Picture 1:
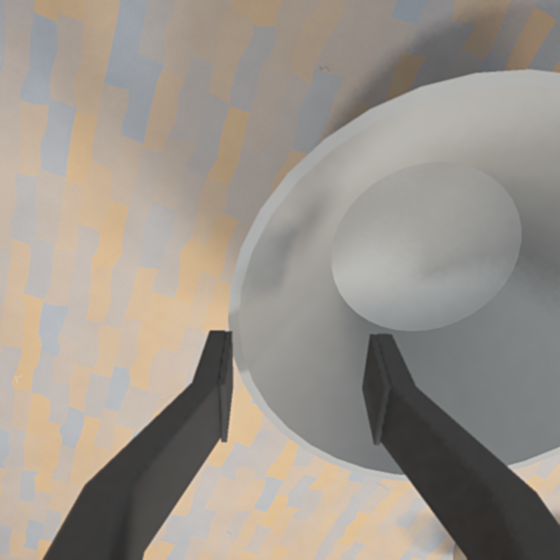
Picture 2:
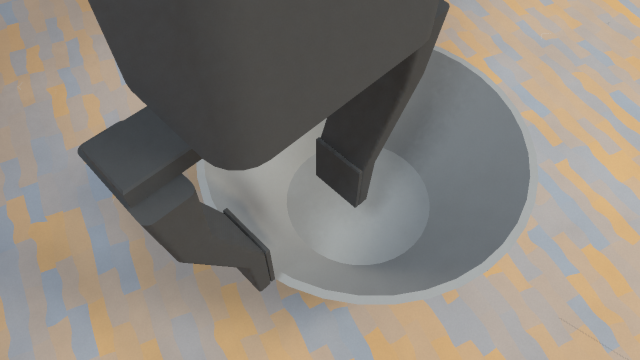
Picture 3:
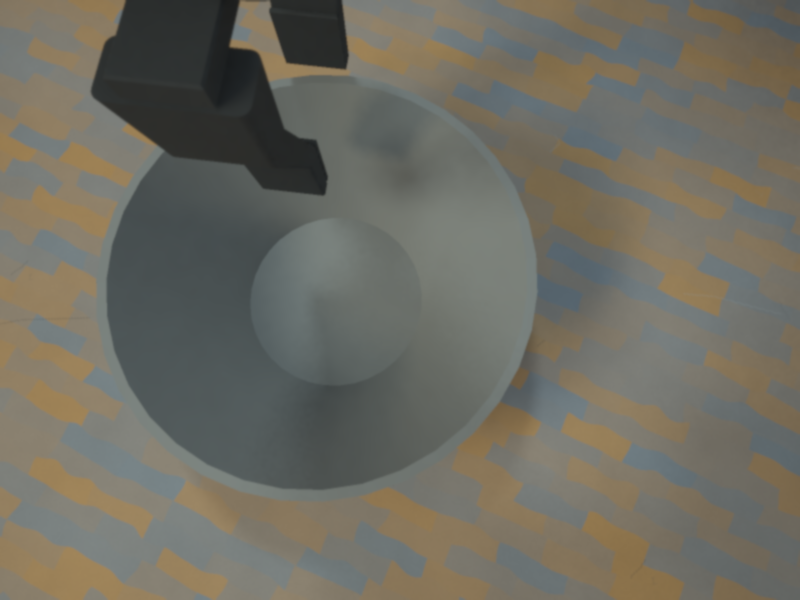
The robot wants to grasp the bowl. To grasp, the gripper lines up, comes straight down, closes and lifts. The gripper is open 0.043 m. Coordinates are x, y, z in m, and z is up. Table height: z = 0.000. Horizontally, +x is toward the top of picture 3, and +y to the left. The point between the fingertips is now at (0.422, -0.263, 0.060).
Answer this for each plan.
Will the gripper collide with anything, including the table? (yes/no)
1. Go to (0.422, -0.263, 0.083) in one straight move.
no
